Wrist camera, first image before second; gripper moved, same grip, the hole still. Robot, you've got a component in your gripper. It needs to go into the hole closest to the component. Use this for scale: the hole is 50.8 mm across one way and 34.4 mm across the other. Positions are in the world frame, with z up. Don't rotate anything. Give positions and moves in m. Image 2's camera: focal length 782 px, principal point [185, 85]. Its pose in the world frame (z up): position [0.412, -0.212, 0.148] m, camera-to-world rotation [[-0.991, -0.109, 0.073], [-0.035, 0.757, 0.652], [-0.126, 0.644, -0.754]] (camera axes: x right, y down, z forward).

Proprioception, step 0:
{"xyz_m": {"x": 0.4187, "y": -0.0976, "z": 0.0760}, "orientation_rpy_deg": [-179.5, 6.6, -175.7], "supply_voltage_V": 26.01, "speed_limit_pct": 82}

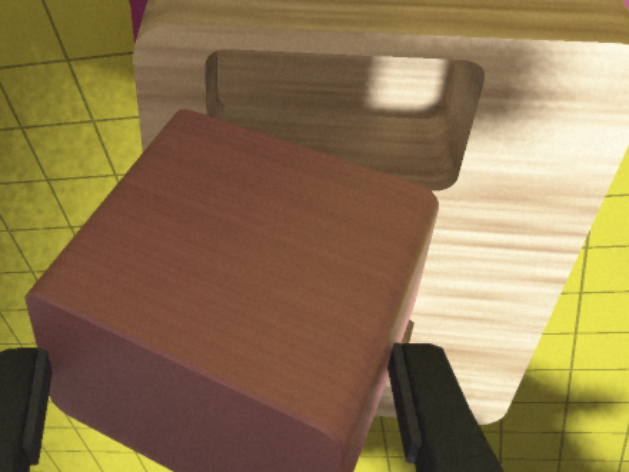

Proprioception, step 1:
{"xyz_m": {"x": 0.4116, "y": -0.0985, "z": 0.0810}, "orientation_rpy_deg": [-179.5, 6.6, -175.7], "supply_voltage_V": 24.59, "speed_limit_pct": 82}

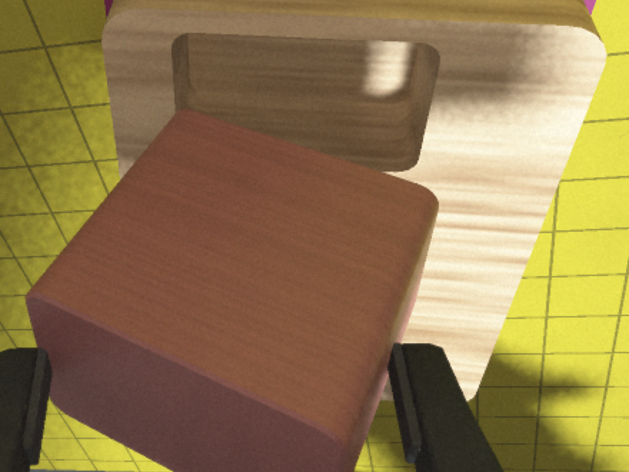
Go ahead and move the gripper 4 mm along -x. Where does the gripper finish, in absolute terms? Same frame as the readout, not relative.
{"x": 0.4076, "y": -0.0985, "z": 0.0810}
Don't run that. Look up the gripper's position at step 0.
{"x": 0.4187, "y": -0.0976, "z": 0.0760}
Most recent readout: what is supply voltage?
24.59 V
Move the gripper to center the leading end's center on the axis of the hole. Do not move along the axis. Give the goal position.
{"x": 0.4120, "y": -0.1063, "z": 0.0810}
